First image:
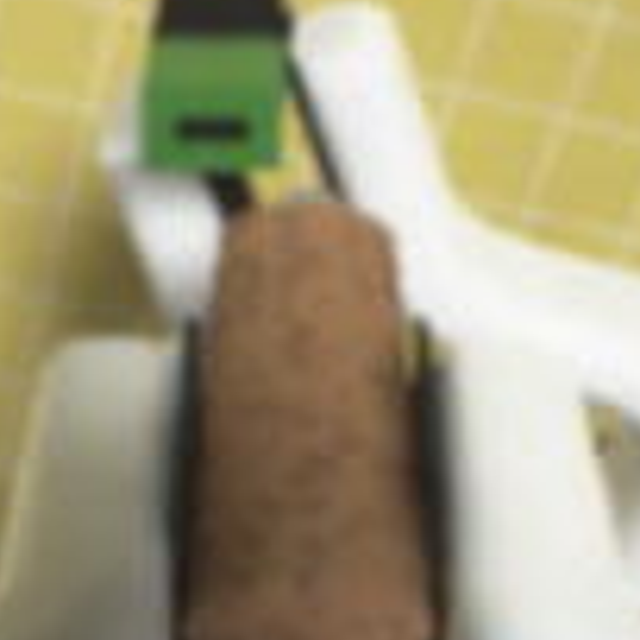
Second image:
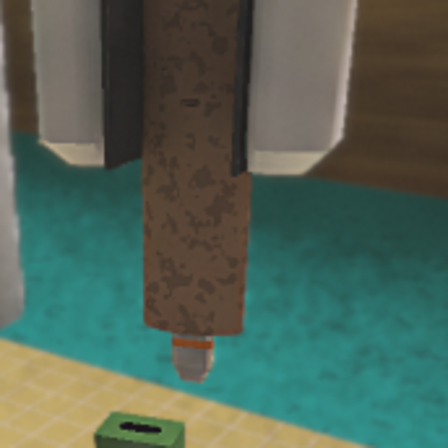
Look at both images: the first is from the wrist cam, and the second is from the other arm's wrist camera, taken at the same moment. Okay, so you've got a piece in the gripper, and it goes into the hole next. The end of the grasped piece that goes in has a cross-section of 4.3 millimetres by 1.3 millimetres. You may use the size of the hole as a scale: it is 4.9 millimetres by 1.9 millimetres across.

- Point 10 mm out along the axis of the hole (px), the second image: (139, 344)
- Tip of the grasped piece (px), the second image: (191, 380)
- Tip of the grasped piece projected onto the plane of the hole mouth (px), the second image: (190, 438)
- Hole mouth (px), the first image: (212, 129)
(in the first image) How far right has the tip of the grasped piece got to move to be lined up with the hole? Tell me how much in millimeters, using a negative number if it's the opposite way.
-6.0
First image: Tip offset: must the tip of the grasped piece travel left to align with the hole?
Yes
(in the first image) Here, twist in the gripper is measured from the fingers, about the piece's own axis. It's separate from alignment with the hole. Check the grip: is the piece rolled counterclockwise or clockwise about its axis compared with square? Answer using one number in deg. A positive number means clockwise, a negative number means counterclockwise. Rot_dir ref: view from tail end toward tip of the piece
0
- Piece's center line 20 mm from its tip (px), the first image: (307, 385)
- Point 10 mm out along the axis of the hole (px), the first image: (204, 207)
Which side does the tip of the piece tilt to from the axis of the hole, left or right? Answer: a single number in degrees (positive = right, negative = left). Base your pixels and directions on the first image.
0
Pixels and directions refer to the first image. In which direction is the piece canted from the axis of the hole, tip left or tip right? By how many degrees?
0°
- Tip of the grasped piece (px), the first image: (307, 193)
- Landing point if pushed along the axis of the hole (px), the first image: (306, 139)
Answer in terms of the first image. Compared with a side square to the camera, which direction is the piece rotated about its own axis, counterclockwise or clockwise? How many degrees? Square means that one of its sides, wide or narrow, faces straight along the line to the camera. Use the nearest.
1° clockwise
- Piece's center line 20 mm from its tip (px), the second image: (196, 181)
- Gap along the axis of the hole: 7.0 mm
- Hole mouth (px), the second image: (140, 428)
